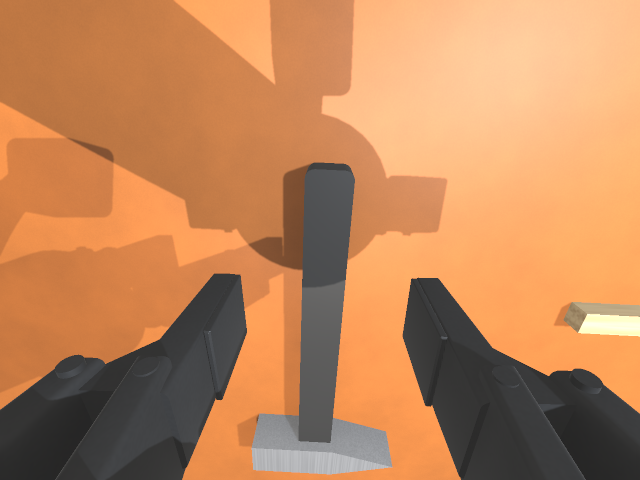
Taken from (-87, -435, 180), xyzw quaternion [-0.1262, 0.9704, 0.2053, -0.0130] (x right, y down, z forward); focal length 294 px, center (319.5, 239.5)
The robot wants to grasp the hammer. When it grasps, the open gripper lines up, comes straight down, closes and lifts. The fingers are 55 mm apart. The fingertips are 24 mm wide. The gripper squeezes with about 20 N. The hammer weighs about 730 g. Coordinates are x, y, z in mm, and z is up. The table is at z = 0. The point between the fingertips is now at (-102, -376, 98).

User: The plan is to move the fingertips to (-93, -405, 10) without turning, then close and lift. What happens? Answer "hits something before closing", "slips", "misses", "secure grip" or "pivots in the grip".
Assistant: pivots in the grip

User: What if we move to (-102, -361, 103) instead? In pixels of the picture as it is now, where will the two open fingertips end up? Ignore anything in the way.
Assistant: (234, 347) and (394, 351)

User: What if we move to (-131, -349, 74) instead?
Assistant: (312, 333) and (433, 336)

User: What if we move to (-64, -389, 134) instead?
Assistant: (20, 319) and (294, 325)

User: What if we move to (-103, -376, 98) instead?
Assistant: (246, 304) and (408, 308)
